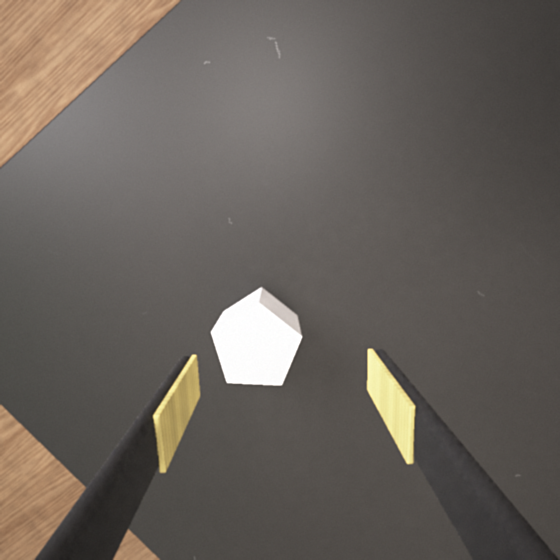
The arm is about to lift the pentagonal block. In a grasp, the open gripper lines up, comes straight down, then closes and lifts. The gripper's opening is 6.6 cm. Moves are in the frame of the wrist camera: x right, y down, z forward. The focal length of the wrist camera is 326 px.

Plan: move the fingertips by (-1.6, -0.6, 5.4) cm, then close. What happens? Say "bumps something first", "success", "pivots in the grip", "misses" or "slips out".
success

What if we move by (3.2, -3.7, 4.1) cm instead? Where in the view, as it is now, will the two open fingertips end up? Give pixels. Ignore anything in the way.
(281, 281) and (408, 276)

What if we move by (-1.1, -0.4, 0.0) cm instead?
(171, 364) and (340, 358)

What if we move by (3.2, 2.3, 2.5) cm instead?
(281, 409) and (422, 404)

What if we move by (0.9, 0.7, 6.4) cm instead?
(241, 356) and (353, 352)

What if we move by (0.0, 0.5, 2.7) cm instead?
(212, 369) and (352, 364)

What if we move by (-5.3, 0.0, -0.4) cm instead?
(56, 378) and (231, 372)

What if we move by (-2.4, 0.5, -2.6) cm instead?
(100, 417) and (313, 410)
